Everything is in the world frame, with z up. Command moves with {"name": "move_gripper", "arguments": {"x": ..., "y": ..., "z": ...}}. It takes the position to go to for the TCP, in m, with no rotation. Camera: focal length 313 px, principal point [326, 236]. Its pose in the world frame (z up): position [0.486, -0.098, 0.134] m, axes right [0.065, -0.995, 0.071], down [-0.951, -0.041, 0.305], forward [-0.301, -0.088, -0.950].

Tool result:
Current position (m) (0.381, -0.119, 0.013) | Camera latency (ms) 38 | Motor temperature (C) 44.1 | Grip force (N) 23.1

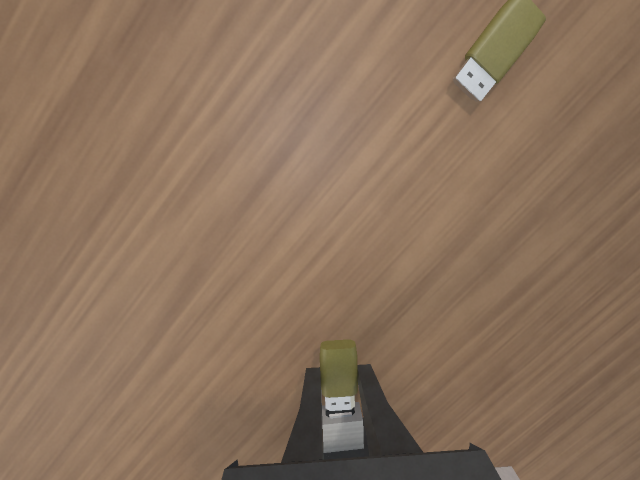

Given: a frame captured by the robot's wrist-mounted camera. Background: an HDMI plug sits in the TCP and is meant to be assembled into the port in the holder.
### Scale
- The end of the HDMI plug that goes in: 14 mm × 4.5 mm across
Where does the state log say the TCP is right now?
(0.381, -0.119, 0.013)

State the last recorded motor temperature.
44.1 C
